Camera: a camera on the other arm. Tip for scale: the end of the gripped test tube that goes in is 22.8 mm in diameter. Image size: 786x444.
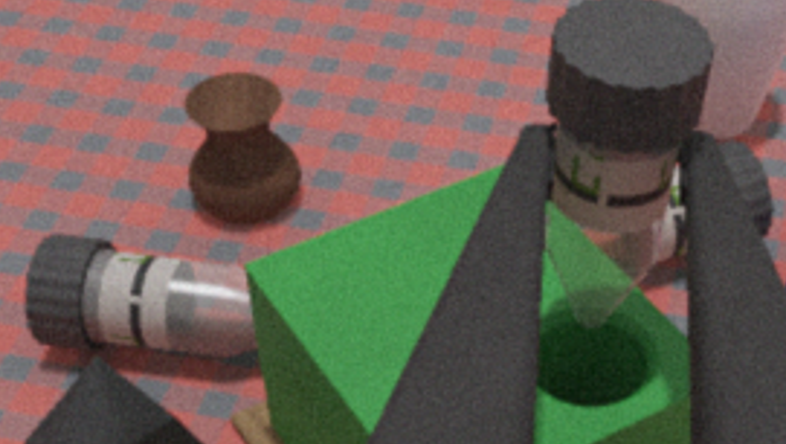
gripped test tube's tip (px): (590, 318)
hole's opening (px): (589, 355)
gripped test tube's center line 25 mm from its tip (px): (604, 227)
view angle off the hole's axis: 44°
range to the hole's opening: 29.7 cm
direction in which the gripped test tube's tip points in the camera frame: [-0.07, 0.66, 0.74]
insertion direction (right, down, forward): [-0.02, 0.67, 0.74]
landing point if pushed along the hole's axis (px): (589, 322)

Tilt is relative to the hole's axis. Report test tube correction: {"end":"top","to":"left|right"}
{"end":"top","to":"left"}

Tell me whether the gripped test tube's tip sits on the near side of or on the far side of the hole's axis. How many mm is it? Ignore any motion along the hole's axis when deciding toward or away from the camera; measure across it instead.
far side, 9.7 mm

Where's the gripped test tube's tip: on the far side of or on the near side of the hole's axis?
far side
